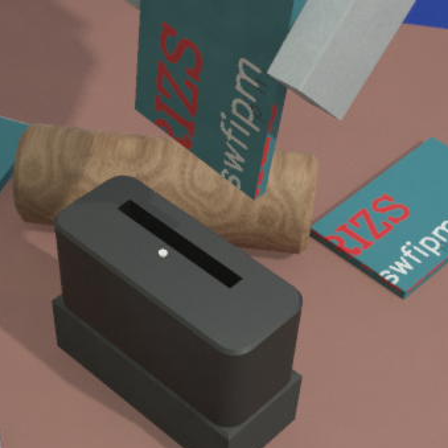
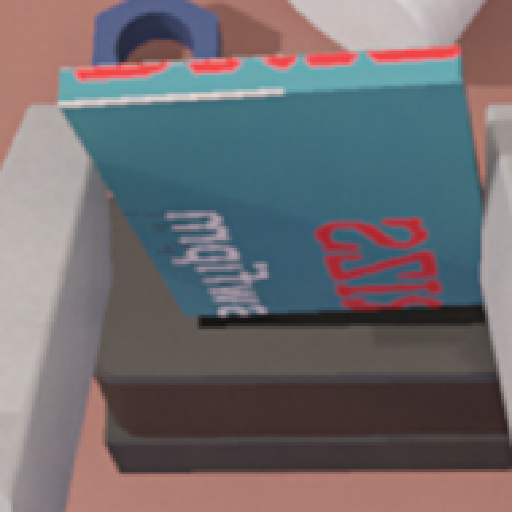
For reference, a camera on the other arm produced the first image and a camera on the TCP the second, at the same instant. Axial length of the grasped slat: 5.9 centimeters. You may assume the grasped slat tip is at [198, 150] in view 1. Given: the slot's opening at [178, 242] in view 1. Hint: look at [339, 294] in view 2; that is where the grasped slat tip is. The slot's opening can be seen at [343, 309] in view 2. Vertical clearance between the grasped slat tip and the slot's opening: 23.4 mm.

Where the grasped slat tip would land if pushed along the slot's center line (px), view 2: [343, 354]
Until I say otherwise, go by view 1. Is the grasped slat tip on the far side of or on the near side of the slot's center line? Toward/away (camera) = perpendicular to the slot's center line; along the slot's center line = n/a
Far side
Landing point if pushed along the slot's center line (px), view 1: [195, 230]
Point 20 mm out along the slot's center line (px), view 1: [179, 175]
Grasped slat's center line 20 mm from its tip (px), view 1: [207, 76]
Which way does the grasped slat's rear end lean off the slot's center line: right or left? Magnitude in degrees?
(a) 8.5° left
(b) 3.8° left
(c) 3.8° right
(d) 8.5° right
c
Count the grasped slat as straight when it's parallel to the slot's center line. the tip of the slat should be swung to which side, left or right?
right
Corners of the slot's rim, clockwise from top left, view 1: [116, 208], [129, 199], [243, 278], [230, 289]
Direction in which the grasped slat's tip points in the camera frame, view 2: [0.14, 0.48, 0.87]
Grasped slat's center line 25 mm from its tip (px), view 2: [309, 214]
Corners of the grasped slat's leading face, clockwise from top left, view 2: [186, 286], [495, 272], [497, 303], [185, 316]
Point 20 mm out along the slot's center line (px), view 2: [340, 256]
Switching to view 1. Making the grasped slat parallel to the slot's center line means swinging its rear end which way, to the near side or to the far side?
Far side
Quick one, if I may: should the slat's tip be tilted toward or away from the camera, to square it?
Toward
